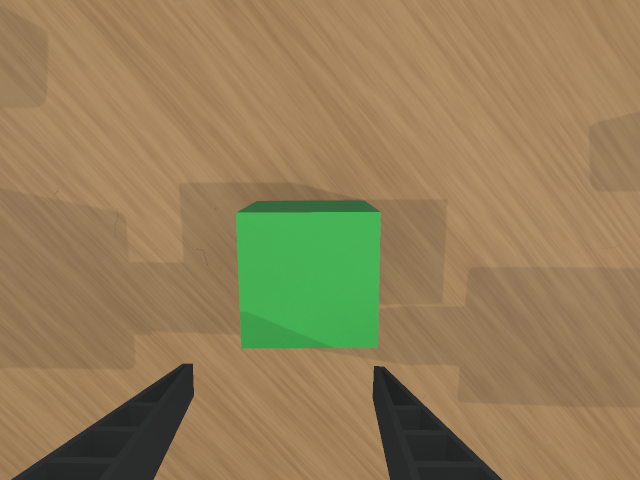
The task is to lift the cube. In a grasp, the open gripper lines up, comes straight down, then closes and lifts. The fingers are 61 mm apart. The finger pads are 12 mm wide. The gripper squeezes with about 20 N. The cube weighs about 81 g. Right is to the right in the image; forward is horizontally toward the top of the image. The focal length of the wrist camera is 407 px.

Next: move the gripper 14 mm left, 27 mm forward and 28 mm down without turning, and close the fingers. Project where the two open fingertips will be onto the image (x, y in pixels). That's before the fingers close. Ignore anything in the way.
(175, 280) and (329, 283)

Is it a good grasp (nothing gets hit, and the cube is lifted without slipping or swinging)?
No
